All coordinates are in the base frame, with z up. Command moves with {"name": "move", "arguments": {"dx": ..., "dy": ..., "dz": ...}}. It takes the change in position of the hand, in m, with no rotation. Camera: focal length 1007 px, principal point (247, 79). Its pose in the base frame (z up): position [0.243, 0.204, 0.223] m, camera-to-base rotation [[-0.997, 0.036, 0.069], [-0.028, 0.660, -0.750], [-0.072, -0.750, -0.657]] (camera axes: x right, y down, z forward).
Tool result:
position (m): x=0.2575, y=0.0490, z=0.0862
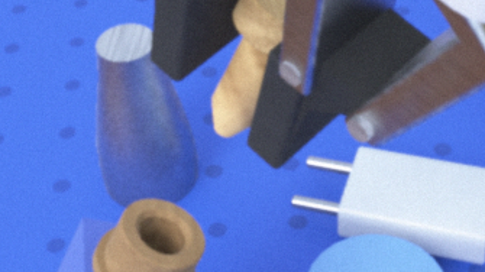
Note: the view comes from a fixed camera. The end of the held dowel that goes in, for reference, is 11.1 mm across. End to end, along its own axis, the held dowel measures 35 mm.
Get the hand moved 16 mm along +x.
{"name": "move", "arguments": {"dx": 0.0160, "dy": 0.0000, "dz": 0.0000}}
